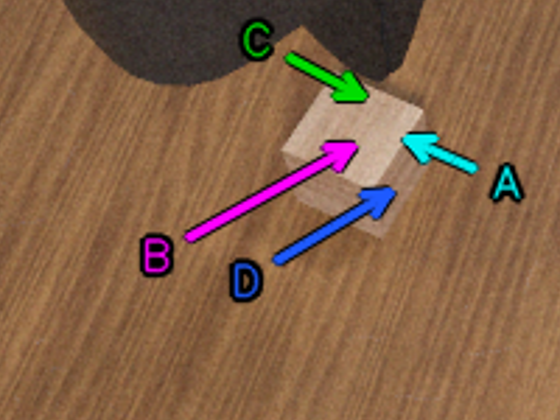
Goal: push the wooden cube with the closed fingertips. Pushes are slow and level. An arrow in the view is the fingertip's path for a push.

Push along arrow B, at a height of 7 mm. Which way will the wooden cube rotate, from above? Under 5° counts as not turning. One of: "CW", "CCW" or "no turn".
CW

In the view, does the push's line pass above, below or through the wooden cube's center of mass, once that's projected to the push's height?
Above it

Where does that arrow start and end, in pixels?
From (189, 237) to (351, 147)
